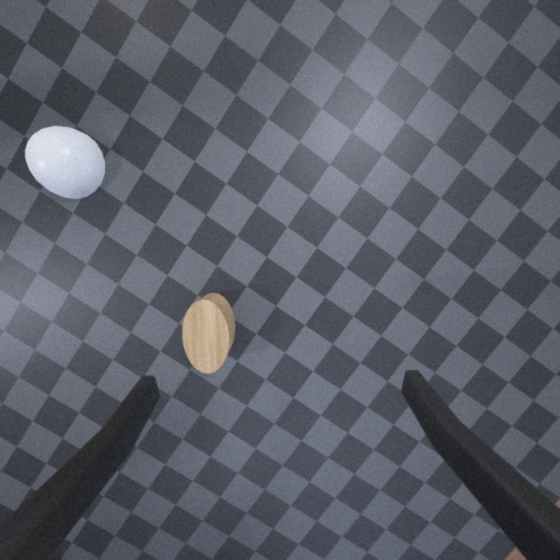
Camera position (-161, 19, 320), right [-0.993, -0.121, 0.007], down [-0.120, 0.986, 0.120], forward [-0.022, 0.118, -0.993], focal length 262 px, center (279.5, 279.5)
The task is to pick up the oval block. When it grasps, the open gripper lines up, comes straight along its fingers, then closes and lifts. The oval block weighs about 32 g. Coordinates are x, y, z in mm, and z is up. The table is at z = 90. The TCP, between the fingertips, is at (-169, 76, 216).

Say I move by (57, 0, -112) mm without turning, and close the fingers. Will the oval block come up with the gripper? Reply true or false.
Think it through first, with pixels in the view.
Open fingertips: (149, 310) and (272, 307)
Their height above the table: 14 mm
Way in: clear.
The fingers overlap it by 19 mm from their tips.
Width at the pads: 33 mm
Once gripped, the pads press on it about 15° from head-on.
Weight: about 32 g
Center of mass: (210, 331)
The pads can hold that.
Answer: true

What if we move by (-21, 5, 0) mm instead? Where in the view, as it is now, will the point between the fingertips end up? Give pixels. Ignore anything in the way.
(328, 402)

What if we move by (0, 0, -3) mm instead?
(280, 380)

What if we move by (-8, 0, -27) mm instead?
(294, 359)

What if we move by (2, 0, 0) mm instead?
(276, 384)
